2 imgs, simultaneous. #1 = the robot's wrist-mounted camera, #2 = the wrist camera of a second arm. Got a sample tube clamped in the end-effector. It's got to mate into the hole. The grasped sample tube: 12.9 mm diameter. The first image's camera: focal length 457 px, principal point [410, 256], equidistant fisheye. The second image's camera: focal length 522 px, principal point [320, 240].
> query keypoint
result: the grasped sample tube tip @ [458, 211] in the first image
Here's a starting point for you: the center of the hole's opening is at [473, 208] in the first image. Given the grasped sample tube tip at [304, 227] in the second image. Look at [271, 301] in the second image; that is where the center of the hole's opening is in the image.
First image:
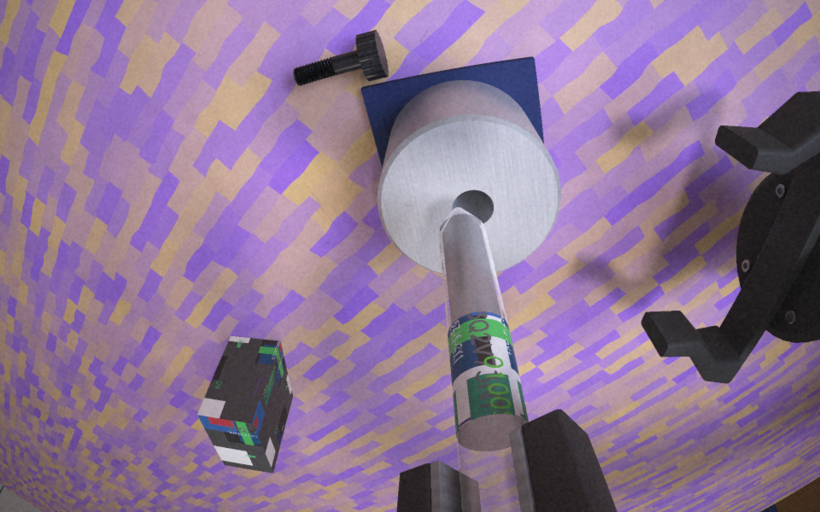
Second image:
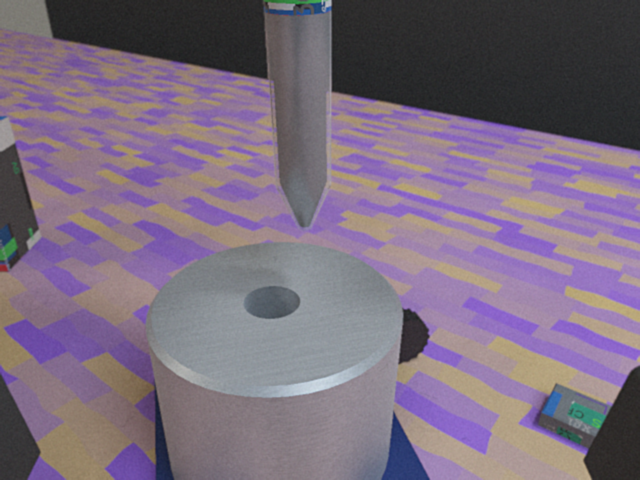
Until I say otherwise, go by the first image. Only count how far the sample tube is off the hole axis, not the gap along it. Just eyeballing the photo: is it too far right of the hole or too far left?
It's too far left.

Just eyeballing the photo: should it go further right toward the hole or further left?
It should go further right.

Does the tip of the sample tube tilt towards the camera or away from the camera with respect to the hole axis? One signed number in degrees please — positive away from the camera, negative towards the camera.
-2

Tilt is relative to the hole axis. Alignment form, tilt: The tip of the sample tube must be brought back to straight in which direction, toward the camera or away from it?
The tip must be brought back 2° away from the camera.

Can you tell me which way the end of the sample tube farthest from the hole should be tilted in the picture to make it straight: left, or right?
Left

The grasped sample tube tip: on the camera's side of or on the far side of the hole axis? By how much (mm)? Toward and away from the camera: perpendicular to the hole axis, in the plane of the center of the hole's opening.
9.3 mm to the camera's side
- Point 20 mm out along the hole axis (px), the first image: [478, 241]
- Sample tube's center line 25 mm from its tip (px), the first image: [467, 264]
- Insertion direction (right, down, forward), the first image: [0.04, -0.58, 0.81]
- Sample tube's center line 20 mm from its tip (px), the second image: [302, 149]
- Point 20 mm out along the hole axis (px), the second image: [269, 229]
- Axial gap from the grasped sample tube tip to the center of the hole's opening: 17.2 mm
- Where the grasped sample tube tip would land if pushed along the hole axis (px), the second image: [304, 286]
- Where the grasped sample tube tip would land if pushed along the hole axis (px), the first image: [455, 185]

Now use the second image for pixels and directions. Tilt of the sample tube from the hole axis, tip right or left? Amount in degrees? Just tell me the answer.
2 degrees right

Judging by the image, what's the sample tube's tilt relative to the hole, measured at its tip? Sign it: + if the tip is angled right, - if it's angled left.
2°
